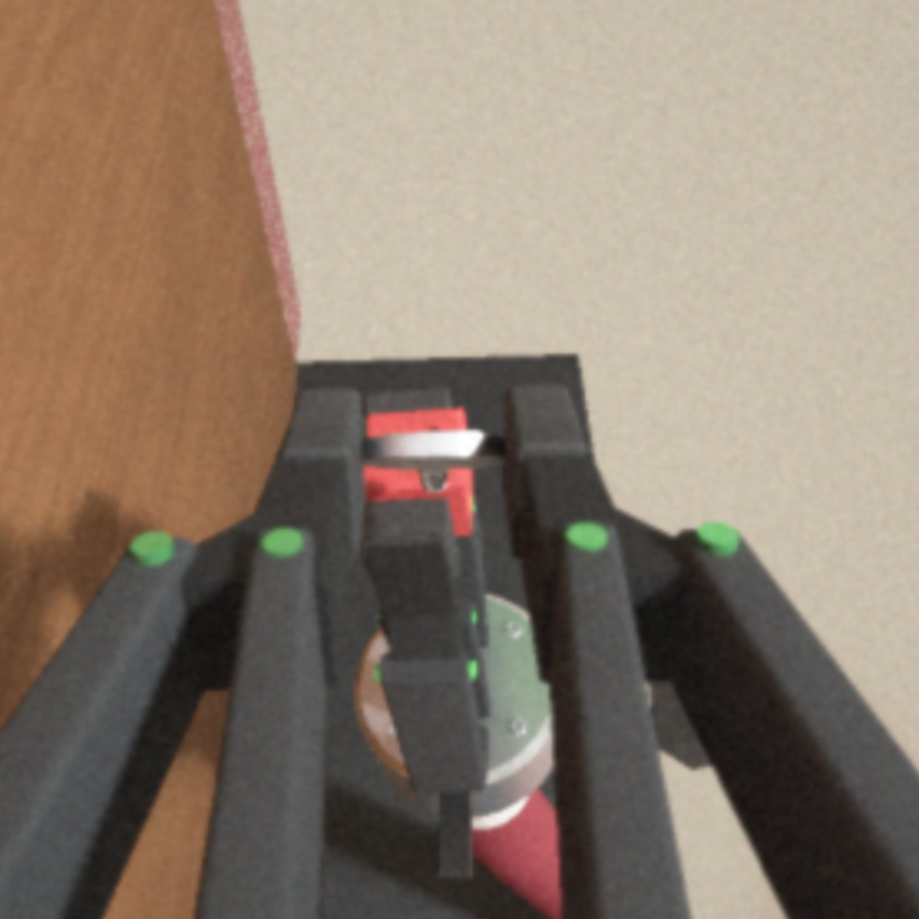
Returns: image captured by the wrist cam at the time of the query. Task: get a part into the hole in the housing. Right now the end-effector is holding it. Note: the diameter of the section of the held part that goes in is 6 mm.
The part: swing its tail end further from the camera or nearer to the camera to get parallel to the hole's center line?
further
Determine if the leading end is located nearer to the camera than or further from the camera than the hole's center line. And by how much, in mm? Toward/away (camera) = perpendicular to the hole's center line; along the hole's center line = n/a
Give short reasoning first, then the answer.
Leading end at (433, 478), hole at (428, 437)
Gap along the axis ≈ 11.4 mm
Pushed straight in, it lands at (440, 511)
Its miss has a component of 75.3 px nearer to the camera
Scale that way ≈ 3.66 px/mm
Offset = 75.3 / 3.66 = 20.6 mm
=> nearer, 20.6 mm
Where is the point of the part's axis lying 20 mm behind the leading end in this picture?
(433, 463)
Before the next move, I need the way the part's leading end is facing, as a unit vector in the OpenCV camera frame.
[0.00, 0.13, 0.99]
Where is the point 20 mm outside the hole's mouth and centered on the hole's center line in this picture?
(416, 374)
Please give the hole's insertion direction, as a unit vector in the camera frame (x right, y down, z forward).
[0.12, 0.61, 0.79]
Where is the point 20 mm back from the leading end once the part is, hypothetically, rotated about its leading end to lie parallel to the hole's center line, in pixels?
(420, 411)
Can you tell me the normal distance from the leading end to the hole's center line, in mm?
20.6 mm
